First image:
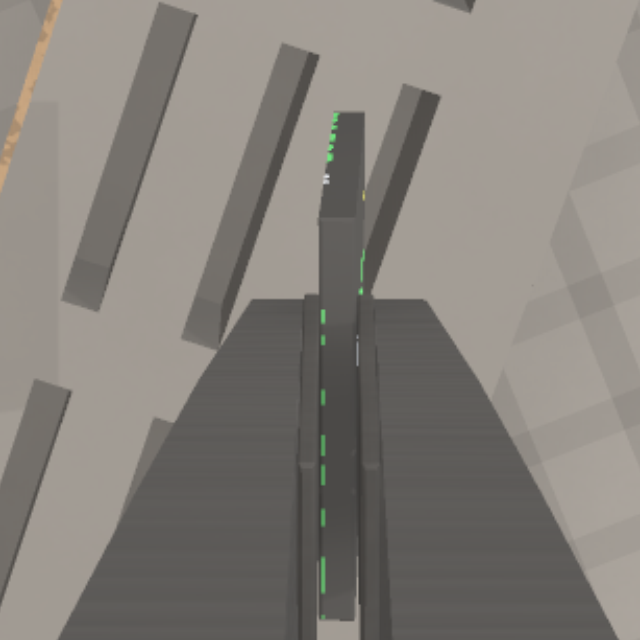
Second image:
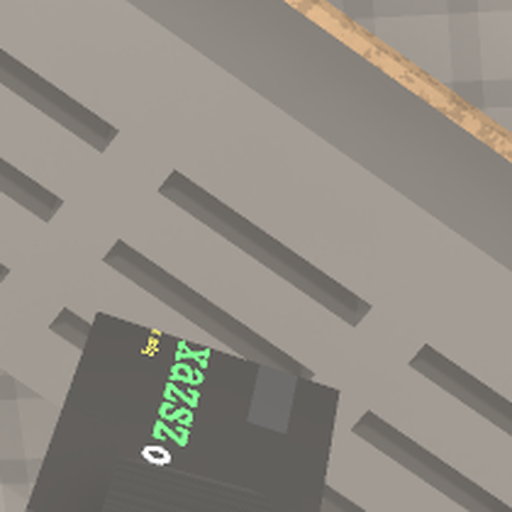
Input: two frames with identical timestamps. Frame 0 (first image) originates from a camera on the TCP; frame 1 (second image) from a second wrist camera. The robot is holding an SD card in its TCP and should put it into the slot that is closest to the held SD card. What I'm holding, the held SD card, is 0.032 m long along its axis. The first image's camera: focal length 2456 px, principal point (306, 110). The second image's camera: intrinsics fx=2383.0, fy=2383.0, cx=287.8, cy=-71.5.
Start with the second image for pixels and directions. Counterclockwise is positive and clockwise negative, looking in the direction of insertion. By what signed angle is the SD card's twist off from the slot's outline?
+18.9°
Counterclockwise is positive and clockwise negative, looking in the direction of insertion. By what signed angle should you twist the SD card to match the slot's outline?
-18.9°
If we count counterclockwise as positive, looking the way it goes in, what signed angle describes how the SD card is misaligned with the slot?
18.9°
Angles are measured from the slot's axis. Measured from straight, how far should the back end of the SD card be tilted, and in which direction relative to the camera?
2.7°, toward the camera
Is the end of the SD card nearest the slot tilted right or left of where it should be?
right
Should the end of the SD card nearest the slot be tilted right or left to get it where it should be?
left
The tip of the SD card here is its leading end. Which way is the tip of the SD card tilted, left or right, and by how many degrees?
Right, 1.6 degrees
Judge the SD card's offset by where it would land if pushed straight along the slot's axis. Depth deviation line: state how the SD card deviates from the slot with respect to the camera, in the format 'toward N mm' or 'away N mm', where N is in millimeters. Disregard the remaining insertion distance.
away 1.9 mm
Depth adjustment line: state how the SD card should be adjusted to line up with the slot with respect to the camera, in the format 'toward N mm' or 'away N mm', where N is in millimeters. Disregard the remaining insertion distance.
toward 1.9 mm
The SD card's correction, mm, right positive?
2.7 mm
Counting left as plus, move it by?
-2.7 mm
